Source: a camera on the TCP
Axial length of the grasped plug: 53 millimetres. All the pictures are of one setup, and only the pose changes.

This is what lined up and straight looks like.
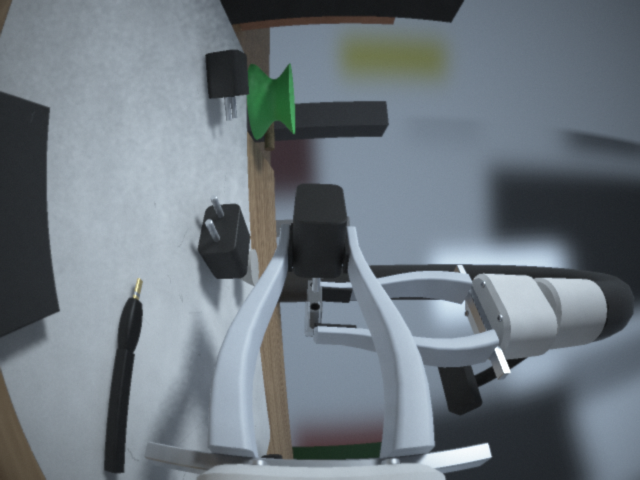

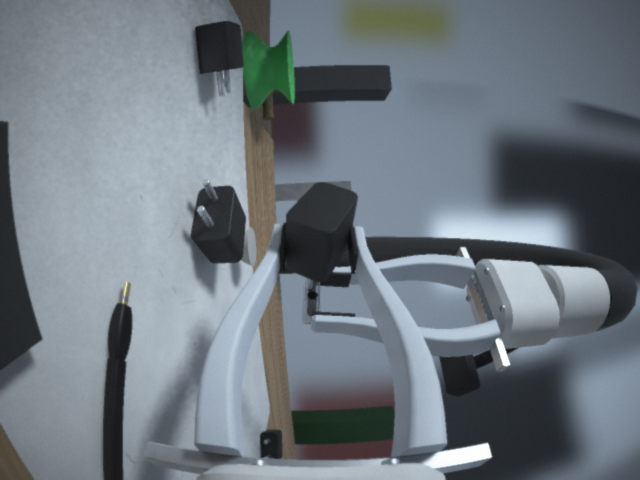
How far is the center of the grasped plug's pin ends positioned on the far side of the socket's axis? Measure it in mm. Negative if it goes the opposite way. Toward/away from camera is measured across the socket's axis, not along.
2.8
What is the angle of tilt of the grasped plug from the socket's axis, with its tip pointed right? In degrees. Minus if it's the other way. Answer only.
-2
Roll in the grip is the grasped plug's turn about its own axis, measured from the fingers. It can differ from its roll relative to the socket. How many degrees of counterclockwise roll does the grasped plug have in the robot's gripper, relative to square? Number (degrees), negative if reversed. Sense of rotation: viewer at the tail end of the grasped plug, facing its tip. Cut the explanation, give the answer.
-25
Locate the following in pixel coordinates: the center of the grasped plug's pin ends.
[315, 276]
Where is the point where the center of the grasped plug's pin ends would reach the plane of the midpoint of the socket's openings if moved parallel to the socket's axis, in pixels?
[315, 279]
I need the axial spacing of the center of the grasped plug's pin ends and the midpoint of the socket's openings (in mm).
2.7

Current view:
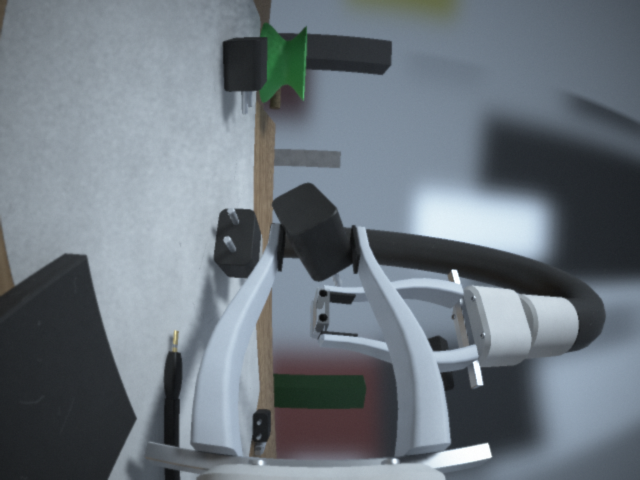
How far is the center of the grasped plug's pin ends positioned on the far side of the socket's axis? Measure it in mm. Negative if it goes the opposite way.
2.1
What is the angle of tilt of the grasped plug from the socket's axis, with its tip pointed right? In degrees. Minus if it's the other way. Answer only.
28
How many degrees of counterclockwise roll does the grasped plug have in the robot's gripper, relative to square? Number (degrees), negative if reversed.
24
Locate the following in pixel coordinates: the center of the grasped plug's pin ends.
[331, 274]
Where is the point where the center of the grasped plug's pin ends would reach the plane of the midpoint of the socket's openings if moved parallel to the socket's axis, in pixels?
[323, 302]
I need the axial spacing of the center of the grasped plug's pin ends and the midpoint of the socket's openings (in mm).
33.6

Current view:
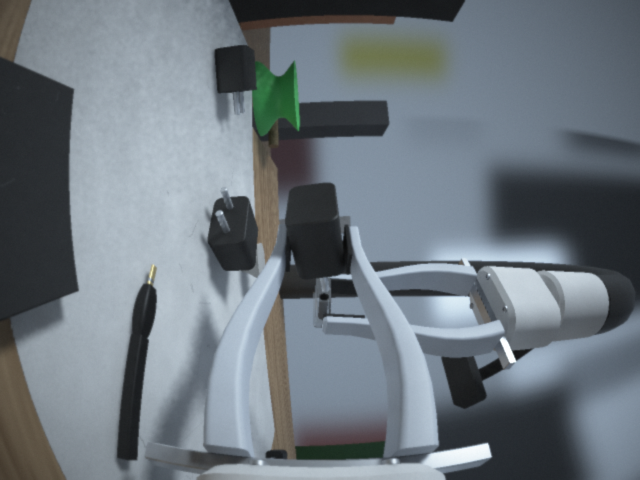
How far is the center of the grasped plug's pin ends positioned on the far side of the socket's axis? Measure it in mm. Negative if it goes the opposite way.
-5.6
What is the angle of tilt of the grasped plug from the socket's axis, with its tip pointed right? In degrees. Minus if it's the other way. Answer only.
11
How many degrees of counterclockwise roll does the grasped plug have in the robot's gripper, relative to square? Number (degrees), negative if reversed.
0
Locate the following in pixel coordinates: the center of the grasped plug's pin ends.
[325, 278]
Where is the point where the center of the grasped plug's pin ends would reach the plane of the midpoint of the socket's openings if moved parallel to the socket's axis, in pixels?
[324, 292]
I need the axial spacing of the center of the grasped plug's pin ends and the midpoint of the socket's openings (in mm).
11.5

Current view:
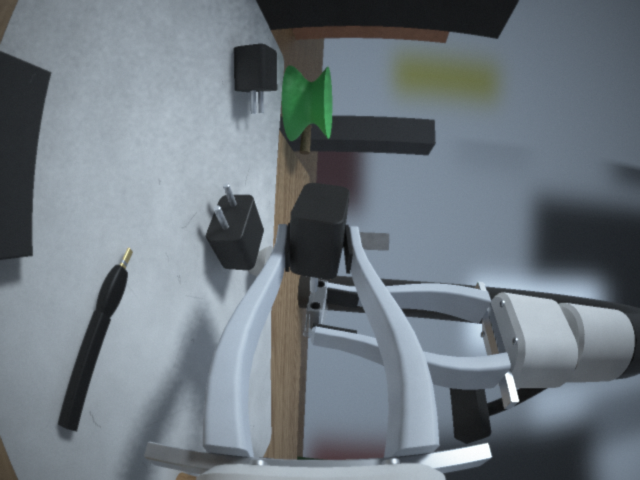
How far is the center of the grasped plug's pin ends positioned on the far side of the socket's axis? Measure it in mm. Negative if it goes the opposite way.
4.9
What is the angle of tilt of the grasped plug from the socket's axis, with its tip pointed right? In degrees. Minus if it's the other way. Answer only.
0
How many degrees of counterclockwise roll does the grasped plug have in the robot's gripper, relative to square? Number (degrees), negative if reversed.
-11
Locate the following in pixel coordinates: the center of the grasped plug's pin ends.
[316, 279]
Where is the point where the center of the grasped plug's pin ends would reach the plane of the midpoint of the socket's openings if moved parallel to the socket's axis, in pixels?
[315, 288]
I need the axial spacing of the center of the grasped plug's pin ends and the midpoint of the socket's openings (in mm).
7.4

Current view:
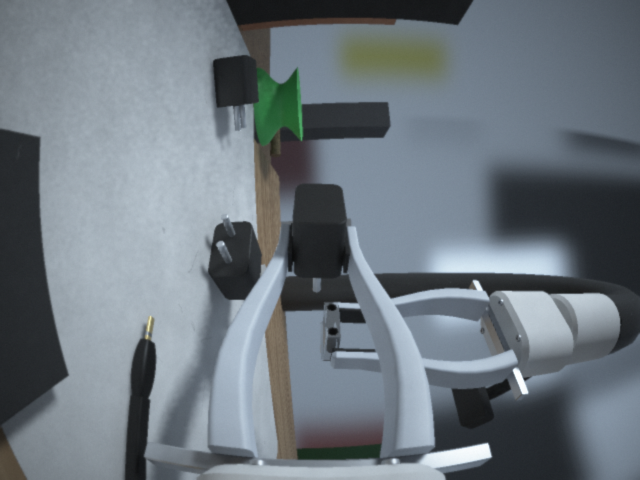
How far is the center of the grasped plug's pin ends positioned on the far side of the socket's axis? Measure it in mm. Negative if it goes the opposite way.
15.4
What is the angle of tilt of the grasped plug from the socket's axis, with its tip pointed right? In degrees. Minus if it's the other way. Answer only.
1
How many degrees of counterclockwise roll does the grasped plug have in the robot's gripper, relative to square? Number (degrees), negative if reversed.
0
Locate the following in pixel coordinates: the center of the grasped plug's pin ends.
[316, 278]
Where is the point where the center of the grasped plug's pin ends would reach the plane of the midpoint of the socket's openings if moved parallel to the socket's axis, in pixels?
[315, 298]
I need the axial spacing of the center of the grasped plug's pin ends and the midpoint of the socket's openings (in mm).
17.3

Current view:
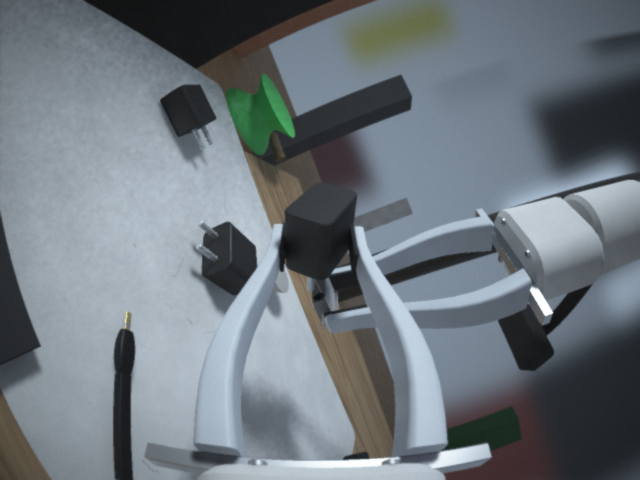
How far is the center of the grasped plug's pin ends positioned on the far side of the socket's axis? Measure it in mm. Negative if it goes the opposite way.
-1.1
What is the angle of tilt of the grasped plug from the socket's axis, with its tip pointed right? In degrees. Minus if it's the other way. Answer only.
-21
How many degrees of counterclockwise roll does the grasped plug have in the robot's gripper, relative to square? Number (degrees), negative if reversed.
-27
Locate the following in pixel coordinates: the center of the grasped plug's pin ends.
[318, 279]
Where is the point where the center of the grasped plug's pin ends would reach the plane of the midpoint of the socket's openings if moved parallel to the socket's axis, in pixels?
[321, 285]
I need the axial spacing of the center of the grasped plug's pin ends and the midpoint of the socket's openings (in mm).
5.4

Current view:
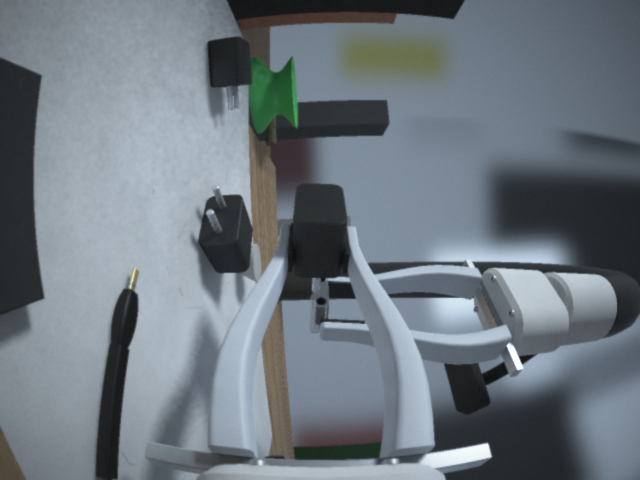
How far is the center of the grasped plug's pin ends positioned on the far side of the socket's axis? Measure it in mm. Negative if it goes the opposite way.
4.4
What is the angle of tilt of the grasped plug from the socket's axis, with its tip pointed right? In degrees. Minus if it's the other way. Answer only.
0
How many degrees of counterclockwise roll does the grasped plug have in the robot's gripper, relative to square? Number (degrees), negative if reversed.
0
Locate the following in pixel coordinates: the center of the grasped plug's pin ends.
[315, 278]
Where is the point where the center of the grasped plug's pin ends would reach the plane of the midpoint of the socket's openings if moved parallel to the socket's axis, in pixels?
[315, 284]
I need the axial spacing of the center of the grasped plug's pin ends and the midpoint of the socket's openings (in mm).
4.3
